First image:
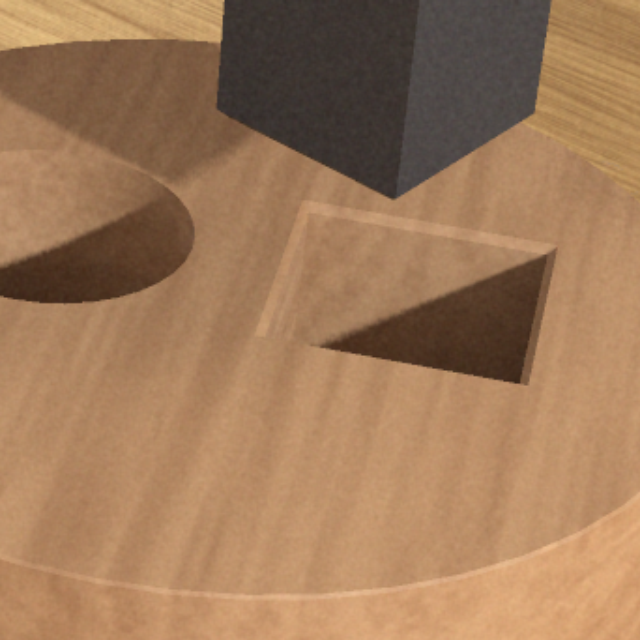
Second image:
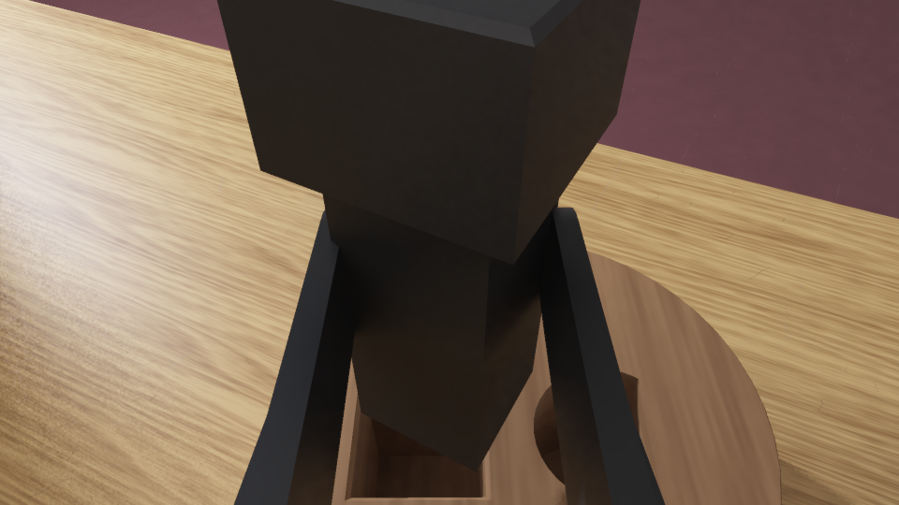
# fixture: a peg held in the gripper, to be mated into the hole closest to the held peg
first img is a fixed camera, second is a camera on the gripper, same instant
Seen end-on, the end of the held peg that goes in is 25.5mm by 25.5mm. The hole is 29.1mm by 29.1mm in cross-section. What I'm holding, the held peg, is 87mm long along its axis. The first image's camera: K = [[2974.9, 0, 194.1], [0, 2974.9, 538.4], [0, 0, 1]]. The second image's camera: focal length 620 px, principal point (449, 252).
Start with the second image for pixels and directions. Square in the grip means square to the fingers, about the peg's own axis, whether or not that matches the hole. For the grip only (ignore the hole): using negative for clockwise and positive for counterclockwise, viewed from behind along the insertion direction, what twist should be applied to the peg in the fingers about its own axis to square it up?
29.0°
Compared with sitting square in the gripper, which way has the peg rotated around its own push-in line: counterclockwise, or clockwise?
It has rotated clockwise, by 29.0 degrees.
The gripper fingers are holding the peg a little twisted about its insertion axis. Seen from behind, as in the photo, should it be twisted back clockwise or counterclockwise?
Counterclockwise
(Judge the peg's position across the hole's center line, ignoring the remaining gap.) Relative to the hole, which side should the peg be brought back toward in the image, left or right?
Left
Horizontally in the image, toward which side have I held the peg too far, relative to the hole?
The right.
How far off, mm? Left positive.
-6.8 mm
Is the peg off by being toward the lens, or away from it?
Toward the lens, 2.7 mm.
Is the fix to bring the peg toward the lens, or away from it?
Away from the lens, 2.7 mm.
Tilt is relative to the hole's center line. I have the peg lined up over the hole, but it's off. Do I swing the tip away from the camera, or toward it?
Away from the camera.
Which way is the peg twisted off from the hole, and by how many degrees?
Clockwise, 29.0°
